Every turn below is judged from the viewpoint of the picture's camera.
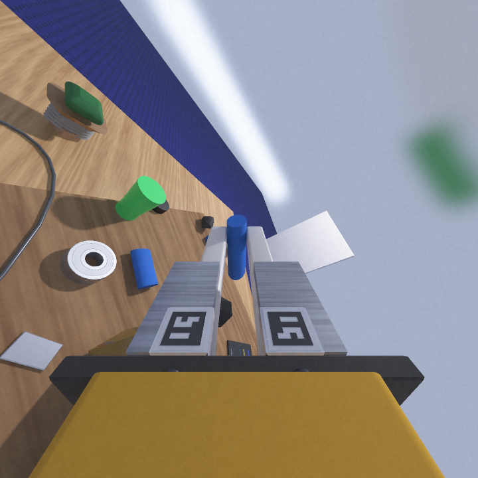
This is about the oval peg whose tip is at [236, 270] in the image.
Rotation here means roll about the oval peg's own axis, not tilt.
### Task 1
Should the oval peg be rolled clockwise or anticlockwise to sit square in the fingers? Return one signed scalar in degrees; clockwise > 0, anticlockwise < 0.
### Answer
-7
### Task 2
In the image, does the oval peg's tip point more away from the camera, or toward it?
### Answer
Away
